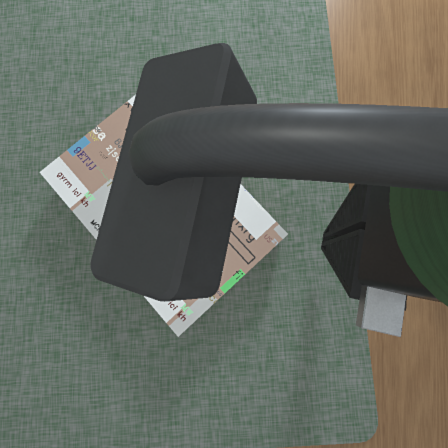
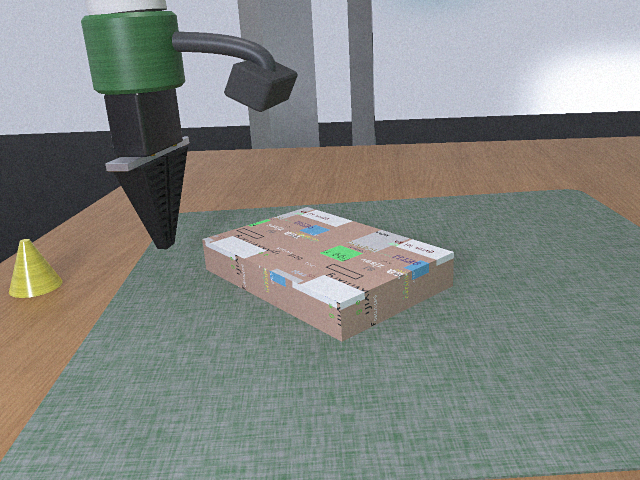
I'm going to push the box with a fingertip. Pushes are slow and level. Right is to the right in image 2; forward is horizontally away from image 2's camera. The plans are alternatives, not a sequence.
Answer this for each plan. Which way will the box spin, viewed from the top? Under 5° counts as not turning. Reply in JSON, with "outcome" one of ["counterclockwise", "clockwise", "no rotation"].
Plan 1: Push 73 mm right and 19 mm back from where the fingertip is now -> {"outcome": "no rotation"}
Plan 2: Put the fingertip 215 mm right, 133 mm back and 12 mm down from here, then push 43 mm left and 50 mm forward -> {"outcome": "no rotation"}
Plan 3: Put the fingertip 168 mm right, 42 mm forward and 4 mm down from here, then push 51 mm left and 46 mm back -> {"outcome": "counterclockwise"}
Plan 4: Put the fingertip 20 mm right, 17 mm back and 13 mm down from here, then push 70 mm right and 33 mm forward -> {"outcome": "clockwise"}
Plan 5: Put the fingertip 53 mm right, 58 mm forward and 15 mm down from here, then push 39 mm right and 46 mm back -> {"outcome": "no rotation"}
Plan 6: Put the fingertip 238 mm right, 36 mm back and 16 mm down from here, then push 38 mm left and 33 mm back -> {"outcome": "clockwise"}
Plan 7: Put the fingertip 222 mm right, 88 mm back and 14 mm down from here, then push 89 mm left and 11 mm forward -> {"outcome": "clockwise"}
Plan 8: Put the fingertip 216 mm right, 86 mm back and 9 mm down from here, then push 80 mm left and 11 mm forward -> {"outcome": "clockwise"}
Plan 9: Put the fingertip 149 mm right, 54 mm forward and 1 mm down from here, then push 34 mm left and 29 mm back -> {"outcome": "counterclockwise"}
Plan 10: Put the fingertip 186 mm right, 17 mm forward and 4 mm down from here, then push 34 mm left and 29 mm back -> {"outcome": "no rotation"}
